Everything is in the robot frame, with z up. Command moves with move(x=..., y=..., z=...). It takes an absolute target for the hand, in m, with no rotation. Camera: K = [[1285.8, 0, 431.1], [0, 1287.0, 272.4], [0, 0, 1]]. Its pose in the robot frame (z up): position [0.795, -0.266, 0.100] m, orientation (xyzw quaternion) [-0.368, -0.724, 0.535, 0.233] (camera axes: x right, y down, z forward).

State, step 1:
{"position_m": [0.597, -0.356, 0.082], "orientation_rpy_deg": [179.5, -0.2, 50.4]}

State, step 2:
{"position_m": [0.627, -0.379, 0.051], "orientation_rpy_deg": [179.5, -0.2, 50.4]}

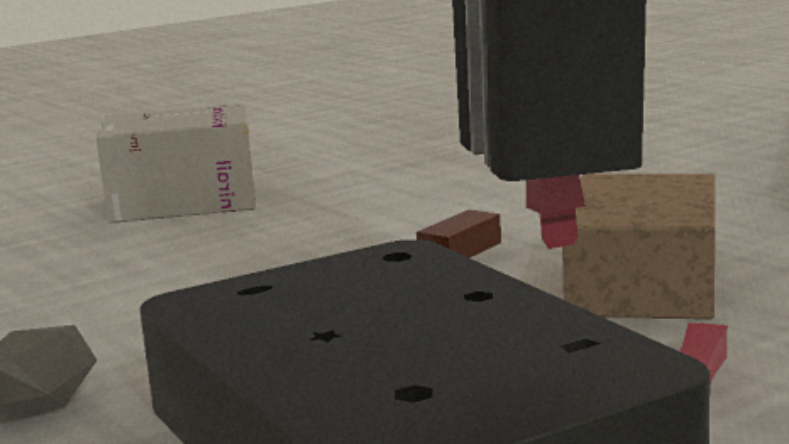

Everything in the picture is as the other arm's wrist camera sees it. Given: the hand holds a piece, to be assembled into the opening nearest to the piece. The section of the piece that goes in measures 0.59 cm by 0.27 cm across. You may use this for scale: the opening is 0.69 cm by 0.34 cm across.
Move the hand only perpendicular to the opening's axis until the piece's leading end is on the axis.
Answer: move(x=0.631, y=-0.373, z=0.051)
